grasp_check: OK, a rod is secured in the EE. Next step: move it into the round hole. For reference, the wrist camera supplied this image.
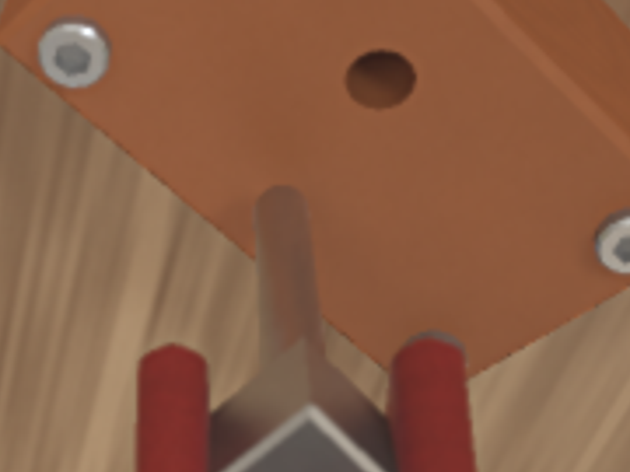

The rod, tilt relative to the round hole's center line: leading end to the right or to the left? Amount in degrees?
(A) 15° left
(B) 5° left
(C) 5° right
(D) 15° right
B

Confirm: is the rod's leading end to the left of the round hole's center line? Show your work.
Leading end at [280, 207], round hole at [380, 80]
Gap along the axis ≈ 4.3 mm
Pushed straight in, it lands at [284, 178]
Its miss has a component of 86.3 px to the left
Scale that way ≈ 11.46 px/mm
Offset = 86.3 / 11.46 = 7.5 mm
Final answer: Yes

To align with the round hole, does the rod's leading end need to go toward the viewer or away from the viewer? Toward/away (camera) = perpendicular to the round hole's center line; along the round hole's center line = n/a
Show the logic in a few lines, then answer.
Leading end at [280, 207], round hole at [380, 80]
Gap along the axis ≈ 4.3 mm
Pushed straight in, it lands at [284, 178]
Its miss has a component of 103.7 px away from the viewer
Scale that way ≈ 9.51 px/mm
Offset = 103.7 / 9.51 = 10.9 mm
Final answer: Toward

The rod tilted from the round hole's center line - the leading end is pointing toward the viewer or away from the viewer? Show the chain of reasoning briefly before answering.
If it were straight, the rod would be seen about 37° from end-on
It's seen about 21° from end-on
Its tail end leans 37 - 21 = 16° toward the viewer, so its leading end points away from the viewer
Final answer: Away
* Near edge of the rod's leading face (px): [281, 188]
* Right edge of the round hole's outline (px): [415, 81]
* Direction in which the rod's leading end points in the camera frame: [0.11, -0.51, 0.86]
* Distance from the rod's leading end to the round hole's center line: 13.3 mm
